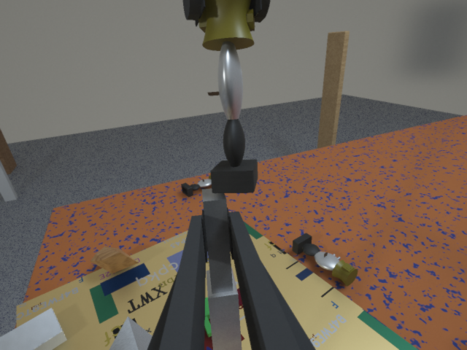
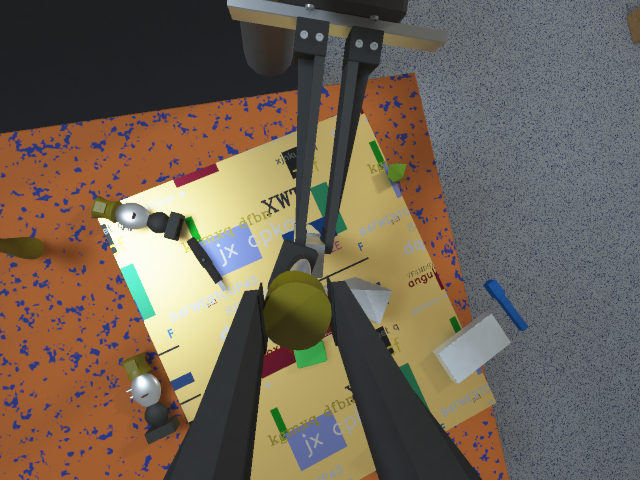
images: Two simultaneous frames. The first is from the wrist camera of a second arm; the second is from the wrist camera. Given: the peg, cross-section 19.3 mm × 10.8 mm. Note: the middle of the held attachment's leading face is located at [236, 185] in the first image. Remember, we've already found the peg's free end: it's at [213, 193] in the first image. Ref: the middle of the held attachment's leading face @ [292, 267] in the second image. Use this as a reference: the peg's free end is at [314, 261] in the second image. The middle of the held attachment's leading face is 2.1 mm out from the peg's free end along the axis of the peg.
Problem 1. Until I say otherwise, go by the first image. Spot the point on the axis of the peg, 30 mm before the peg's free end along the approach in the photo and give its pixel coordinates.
[207, 132]
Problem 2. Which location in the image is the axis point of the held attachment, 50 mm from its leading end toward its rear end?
[230, 81]
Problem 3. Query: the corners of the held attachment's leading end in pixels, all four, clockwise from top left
[223, 178], [258, 177], [254, 193], [211, 193]
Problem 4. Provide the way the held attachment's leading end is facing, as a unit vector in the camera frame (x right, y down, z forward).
[0.06, 0.97, 0.25]
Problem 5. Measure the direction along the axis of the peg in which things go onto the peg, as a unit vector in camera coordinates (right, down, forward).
[0.06, 0.96, 0.26]
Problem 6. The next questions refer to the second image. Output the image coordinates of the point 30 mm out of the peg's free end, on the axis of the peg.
[319, 271]
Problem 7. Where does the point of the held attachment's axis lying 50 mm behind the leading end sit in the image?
[294, 290]
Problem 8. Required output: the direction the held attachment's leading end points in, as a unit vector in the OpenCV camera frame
[-0.09, -0.14, 0.99]
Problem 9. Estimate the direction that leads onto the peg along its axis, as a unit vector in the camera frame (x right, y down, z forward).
[-0.10, -0.13, 0.99]
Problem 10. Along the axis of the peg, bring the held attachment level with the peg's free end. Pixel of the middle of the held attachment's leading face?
[292, 266]
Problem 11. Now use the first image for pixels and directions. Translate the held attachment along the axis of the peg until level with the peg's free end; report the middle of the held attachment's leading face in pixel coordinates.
[237, 189]
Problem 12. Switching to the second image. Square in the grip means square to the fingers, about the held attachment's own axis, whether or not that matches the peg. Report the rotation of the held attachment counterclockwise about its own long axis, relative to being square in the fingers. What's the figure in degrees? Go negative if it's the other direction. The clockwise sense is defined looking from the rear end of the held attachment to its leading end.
-26
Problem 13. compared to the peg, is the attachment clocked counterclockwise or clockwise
clockwise
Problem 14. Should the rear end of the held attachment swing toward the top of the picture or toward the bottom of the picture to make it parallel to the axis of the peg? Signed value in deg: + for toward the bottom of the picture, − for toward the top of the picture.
-1
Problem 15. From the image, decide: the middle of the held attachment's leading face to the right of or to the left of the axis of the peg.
Left
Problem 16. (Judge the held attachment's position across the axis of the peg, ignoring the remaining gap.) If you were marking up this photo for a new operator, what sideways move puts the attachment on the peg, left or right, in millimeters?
Right, 12.7 mm
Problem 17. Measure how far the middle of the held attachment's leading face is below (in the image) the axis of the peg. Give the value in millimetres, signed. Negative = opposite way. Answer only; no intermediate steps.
3.2
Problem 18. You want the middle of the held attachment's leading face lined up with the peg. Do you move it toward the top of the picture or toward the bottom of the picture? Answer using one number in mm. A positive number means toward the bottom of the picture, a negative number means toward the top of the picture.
-3.2
